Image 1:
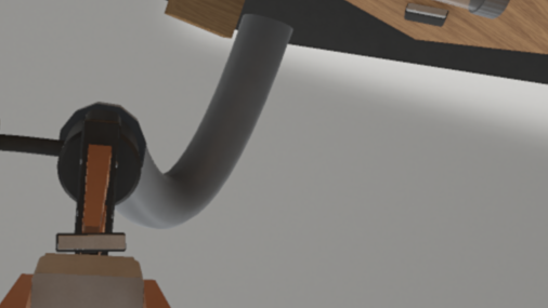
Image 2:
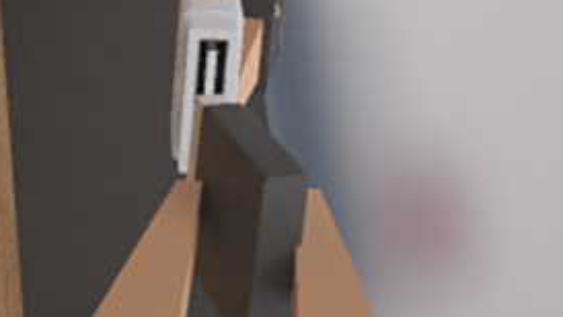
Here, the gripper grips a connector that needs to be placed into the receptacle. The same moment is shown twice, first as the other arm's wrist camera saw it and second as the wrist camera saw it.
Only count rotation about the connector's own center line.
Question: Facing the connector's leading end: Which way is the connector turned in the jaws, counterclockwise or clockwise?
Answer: Counterclockwise
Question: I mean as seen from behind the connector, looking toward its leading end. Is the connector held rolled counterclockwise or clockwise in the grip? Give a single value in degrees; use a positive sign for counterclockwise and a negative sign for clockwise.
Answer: -3
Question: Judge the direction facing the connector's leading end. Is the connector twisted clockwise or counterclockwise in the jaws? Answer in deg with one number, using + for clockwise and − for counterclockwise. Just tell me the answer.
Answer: -3
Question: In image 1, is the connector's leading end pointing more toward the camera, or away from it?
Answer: Toward
